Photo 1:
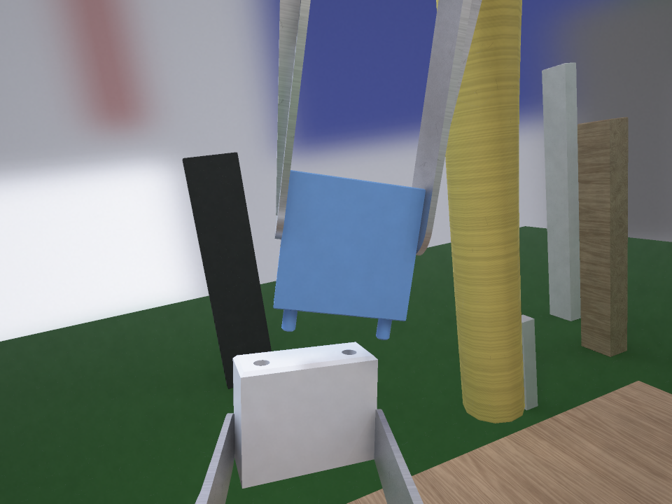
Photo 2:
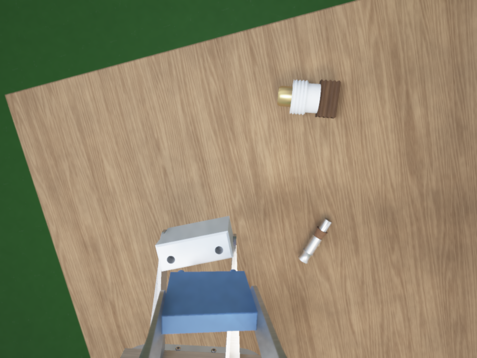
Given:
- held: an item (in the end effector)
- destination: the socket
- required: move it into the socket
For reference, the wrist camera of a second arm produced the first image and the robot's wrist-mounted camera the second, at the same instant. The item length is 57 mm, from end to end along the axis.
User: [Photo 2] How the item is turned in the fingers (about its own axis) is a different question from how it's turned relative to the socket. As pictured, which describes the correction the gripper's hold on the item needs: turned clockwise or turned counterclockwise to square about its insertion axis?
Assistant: It needs to be turned counterclockwise.

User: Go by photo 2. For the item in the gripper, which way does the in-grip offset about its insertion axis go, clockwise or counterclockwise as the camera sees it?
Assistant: clockwise

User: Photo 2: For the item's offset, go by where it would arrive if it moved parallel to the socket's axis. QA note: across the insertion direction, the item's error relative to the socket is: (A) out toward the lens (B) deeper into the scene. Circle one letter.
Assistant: B

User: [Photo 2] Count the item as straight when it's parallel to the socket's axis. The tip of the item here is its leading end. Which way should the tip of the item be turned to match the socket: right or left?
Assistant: Right

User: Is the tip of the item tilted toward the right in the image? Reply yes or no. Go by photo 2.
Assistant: no

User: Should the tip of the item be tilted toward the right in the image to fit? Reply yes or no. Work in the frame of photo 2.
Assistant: yes

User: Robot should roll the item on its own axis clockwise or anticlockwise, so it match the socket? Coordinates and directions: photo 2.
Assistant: anticlockwise

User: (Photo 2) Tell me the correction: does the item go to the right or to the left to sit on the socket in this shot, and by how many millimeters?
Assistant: To the left, 11.8 millimeters

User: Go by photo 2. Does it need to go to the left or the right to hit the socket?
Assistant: left
